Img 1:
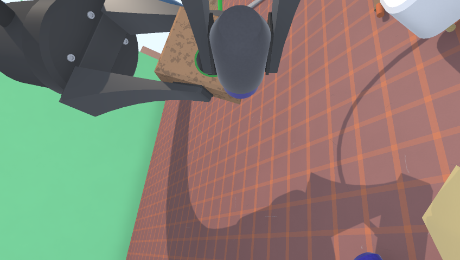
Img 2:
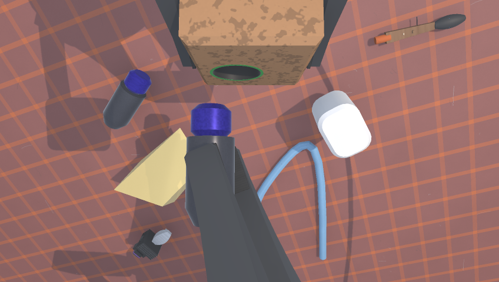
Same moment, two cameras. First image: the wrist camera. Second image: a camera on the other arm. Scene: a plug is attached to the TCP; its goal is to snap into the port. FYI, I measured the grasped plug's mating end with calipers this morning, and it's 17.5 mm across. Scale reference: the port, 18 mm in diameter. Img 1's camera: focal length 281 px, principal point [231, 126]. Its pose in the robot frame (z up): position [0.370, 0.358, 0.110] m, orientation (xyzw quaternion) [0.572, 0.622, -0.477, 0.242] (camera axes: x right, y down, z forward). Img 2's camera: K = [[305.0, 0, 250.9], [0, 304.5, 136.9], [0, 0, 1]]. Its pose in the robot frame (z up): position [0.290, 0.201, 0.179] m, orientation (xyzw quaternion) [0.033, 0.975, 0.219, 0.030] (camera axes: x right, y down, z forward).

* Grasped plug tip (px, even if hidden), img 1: [240, 83]
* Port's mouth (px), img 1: [213, 59]
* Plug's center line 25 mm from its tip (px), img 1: [240, 60]
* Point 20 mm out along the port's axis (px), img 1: [209, 39]
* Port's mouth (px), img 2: [236, 73]
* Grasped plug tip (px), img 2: [211, 106]
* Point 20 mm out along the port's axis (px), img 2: [236, 126]
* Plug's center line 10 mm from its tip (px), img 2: [211, 128]
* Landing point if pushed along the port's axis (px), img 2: [211, 86]
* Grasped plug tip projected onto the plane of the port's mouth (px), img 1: [240, 89]
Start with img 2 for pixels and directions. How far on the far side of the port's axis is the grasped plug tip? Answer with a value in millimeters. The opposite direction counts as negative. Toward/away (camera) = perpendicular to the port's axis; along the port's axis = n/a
19.9
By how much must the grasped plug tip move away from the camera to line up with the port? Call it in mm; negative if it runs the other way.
-19.9
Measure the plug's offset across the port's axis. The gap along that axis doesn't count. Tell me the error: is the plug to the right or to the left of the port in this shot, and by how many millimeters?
To the left, 10.0 millimeters
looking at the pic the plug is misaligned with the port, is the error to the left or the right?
to the left
